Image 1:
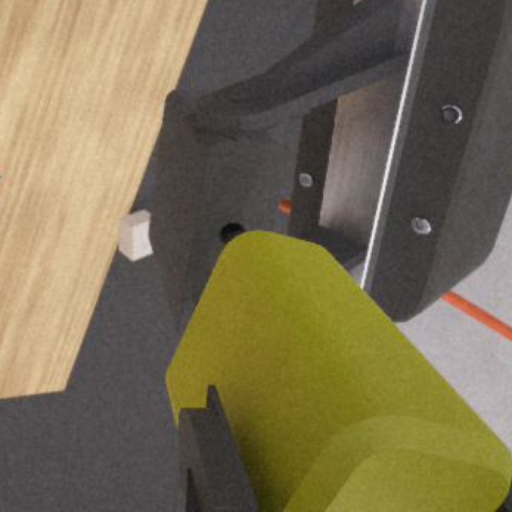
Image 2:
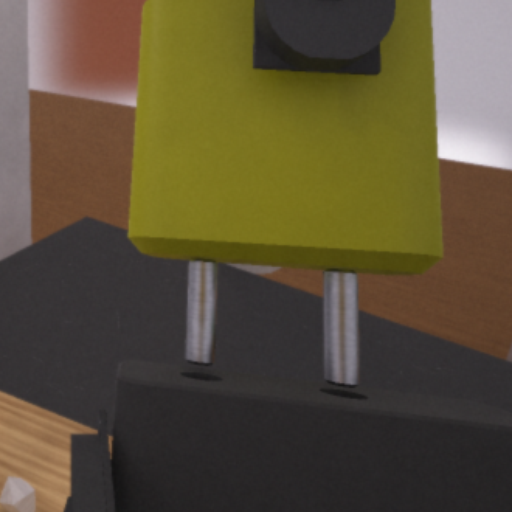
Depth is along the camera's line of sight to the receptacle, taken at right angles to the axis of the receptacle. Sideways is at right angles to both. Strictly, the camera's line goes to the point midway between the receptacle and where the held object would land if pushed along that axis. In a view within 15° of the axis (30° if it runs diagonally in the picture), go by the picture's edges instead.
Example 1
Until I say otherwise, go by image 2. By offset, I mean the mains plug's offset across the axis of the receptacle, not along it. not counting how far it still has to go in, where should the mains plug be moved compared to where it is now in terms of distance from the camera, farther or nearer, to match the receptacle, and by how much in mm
nearer, 2 mm
